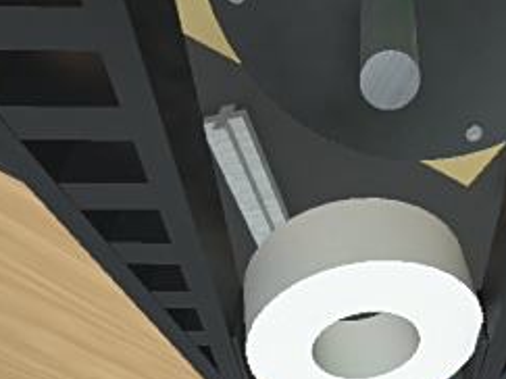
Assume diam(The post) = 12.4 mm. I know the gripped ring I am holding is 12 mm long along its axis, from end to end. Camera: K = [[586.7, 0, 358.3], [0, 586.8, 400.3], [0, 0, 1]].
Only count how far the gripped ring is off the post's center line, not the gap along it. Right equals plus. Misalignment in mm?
-6 mm
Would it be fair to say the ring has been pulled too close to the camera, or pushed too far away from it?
pulled
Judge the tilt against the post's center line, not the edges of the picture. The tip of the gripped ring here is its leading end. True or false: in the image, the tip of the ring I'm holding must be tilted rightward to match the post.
True
